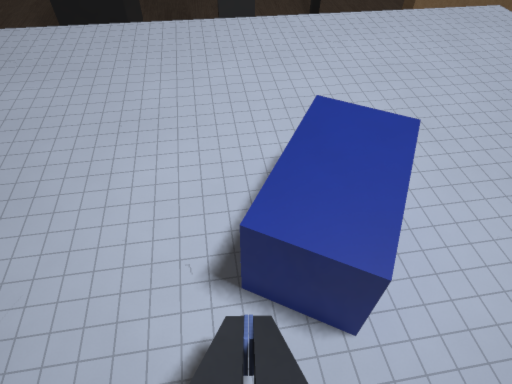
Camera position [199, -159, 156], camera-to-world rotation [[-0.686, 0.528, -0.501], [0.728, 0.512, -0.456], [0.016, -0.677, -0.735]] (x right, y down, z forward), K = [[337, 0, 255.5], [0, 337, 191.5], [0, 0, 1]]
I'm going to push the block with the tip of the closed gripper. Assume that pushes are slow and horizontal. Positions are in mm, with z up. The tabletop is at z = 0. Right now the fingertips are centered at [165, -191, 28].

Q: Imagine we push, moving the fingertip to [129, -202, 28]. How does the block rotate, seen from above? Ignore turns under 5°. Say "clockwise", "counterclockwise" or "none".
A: none
